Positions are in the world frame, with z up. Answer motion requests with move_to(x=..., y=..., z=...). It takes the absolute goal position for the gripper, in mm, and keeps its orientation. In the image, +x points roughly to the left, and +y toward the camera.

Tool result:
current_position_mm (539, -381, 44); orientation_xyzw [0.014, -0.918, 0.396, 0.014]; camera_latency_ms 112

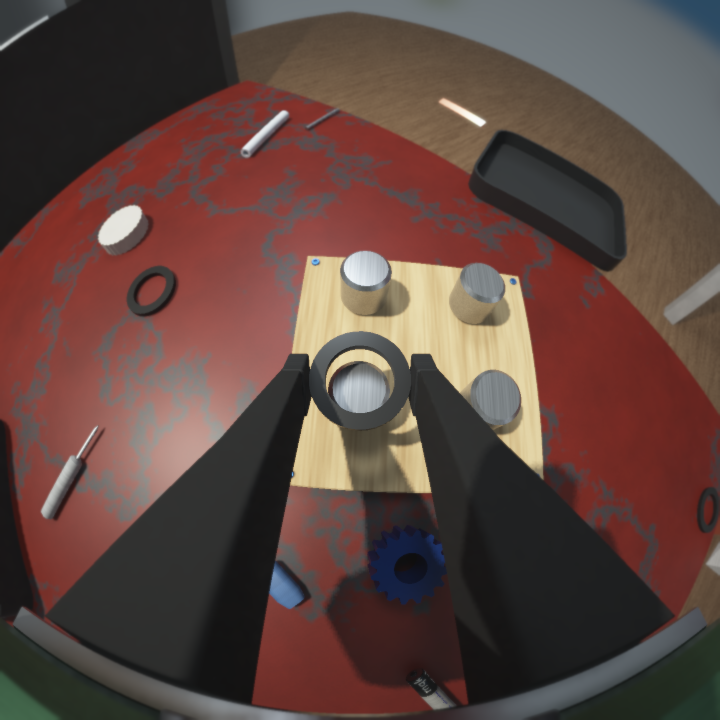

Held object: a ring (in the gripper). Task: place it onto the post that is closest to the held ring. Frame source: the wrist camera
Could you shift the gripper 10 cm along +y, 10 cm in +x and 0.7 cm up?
move_to(x=639, y=-281, z=51)

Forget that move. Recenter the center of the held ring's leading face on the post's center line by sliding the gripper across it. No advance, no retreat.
move_to(x=539, y=-381, z=44)
